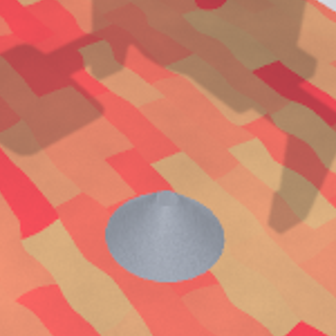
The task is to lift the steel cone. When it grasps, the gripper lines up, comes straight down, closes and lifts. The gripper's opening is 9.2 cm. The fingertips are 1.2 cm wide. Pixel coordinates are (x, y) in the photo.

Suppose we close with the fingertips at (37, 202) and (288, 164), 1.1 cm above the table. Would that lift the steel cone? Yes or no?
No
